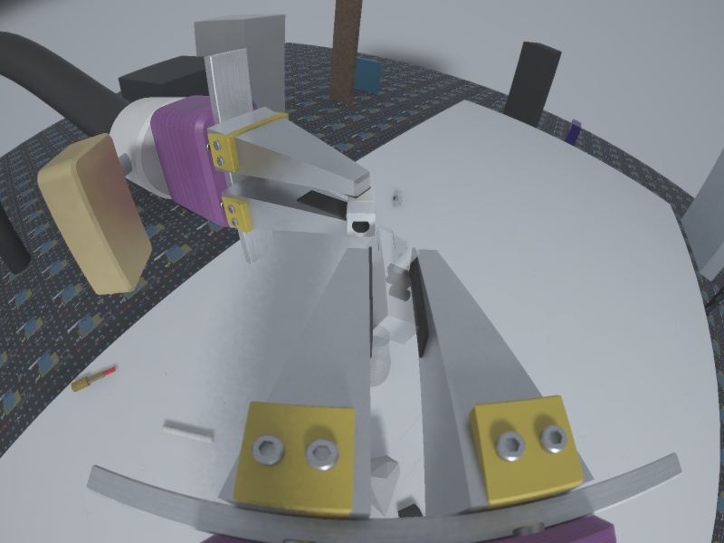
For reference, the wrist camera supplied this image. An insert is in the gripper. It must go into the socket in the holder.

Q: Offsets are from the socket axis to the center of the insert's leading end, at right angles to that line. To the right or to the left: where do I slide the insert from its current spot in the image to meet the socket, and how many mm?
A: To the left, 8.6 mm
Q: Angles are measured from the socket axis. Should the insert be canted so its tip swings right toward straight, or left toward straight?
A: Right
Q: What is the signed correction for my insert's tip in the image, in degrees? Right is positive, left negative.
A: 2°
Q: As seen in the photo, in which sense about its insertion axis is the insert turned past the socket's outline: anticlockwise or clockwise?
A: clockwise
